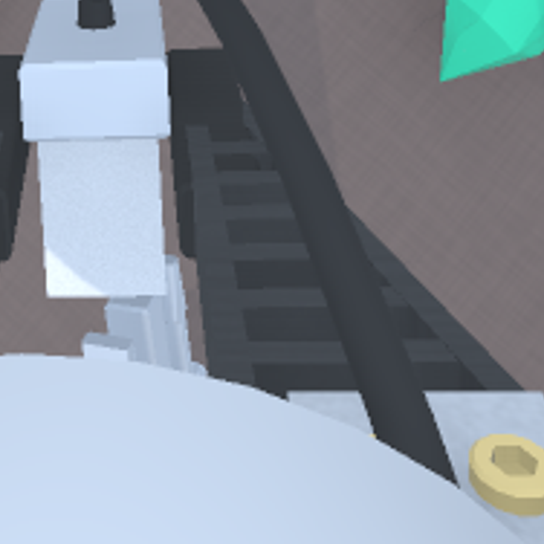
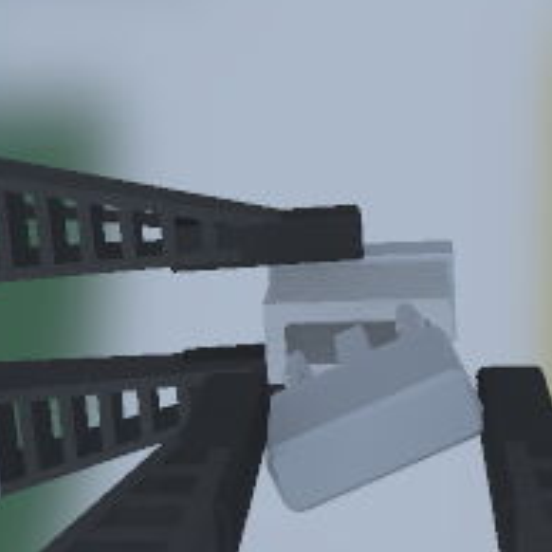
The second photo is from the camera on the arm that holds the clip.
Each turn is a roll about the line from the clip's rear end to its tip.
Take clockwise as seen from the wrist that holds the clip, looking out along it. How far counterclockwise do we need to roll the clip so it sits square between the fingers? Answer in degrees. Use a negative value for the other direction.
-21.1
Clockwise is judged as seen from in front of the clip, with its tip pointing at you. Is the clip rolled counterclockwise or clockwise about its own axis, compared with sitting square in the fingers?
Clockwise
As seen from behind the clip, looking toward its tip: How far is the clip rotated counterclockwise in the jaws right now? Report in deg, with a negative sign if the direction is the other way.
21.1
